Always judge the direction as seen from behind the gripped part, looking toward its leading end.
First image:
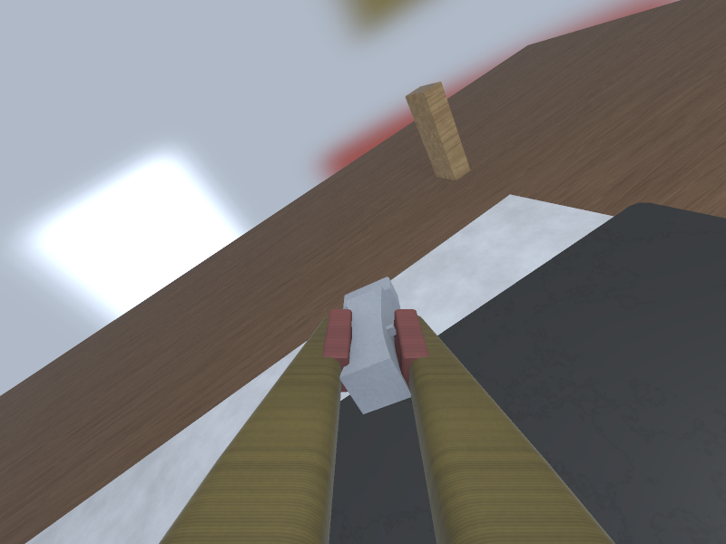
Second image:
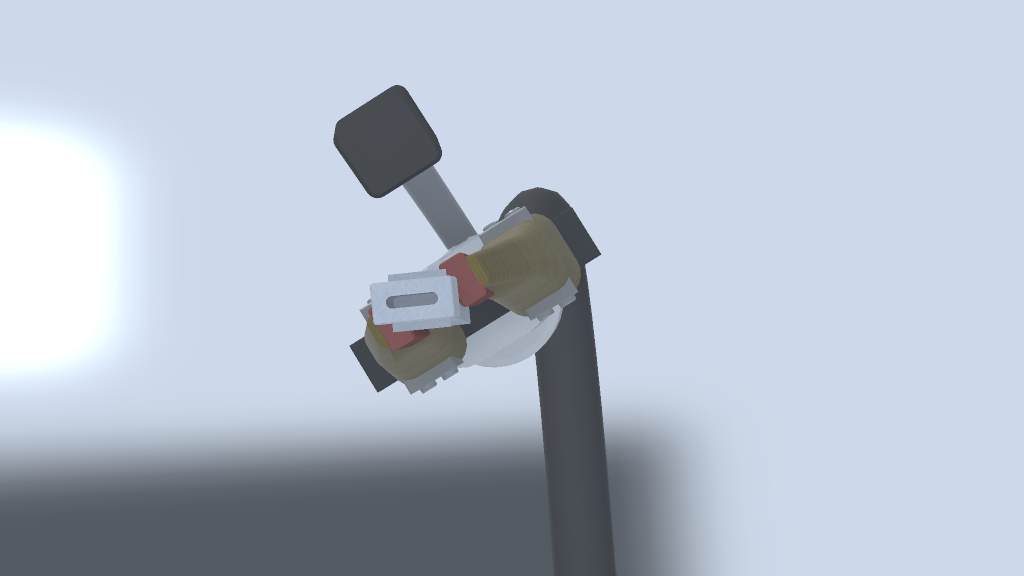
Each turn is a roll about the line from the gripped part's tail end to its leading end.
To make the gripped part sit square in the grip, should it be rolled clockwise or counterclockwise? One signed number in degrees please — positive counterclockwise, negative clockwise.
-26

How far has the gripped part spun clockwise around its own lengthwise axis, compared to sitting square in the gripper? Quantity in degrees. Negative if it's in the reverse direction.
-26

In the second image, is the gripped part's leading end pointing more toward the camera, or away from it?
toward
